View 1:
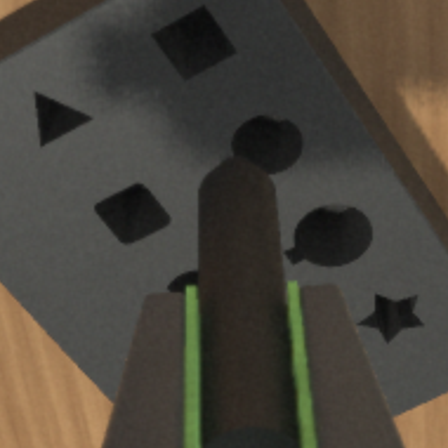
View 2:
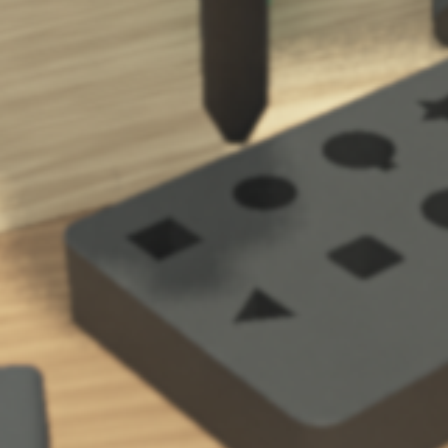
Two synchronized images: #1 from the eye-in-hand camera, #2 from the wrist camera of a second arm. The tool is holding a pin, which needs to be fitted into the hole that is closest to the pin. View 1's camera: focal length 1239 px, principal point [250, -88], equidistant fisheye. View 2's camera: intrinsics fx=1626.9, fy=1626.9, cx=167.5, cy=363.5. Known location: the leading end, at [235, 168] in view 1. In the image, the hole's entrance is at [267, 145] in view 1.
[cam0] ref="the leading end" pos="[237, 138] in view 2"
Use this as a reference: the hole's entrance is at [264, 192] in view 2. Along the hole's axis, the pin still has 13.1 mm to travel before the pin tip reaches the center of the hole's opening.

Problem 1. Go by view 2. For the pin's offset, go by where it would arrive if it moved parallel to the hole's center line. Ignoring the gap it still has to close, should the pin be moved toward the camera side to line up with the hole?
No

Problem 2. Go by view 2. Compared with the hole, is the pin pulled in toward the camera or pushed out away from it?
Pulled in

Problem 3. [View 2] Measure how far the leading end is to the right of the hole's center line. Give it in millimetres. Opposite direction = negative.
-4.1

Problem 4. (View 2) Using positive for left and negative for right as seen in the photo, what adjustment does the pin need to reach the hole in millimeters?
-4.1 mm

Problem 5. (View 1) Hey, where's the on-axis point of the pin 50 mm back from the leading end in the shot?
[250, 442]

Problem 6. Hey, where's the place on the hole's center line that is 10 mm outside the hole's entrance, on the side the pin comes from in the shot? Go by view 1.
[270, 184]

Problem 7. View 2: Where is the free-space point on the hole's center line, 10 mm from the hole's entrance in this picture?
[264, 137]

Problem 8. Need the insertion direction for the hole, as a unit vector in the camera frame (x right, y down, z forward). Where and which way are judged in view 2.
[0.05, 0.78, 0.62]

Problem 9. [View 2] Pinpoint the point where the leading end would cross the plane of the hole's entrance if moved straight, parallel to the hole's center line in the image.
[238, 212]

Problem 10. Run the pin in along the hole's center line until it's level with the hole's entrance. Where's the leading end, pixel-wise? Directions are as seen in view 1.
[233, 117]

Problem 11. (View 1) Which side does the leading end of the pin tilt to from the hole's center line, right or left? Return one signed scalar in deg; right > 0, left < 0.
0.0
